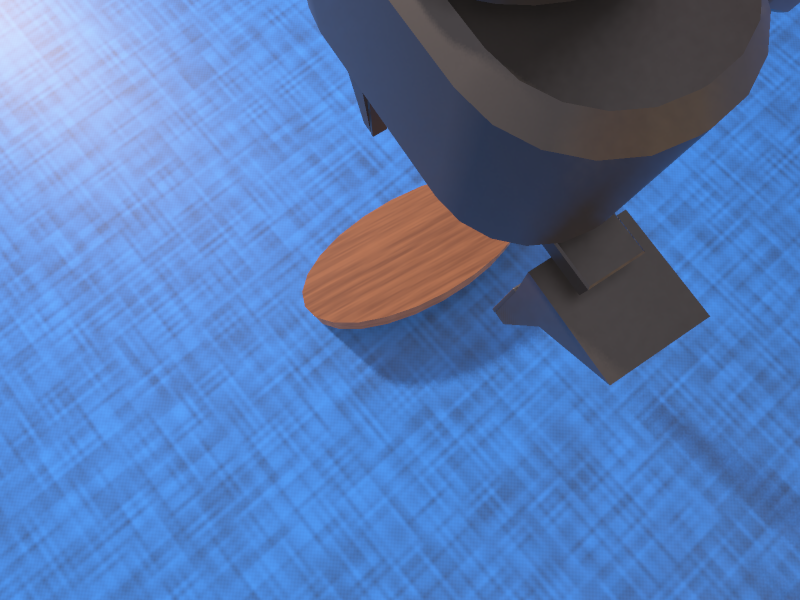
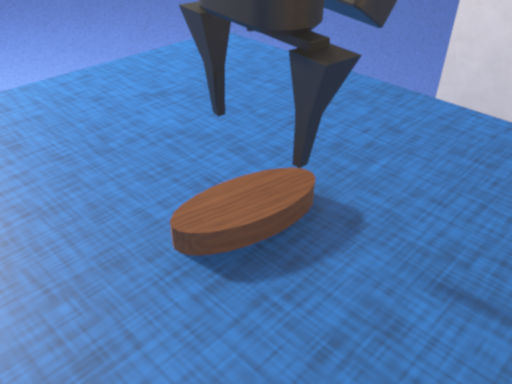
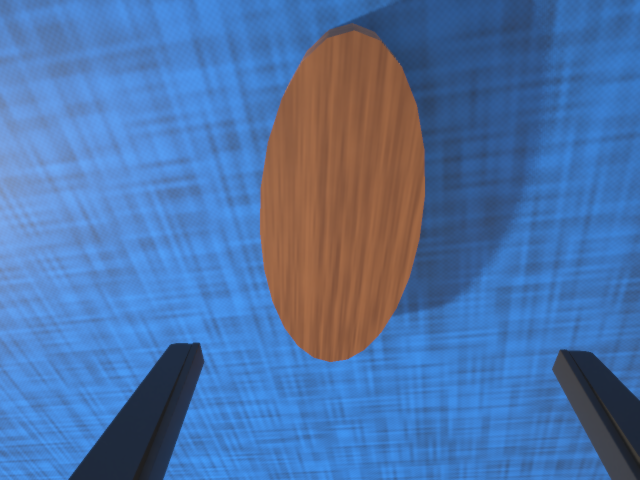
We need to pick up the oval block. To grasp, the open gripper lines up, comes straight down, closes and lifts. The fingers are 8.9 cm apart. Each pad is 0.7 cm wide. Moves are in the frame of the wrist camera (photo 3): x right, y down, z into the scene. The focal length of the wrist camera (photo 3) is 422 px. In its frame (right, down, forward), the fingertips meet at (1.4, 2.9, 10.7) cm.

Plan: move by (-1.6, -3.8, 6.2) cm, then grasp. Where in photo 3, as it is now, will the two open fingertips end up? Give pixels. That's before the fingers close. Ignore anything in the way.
(206, 216) and (427, 217)

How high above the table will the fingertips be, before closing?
1.0 cm

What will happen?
It's held firmly, and lifts cleanly.
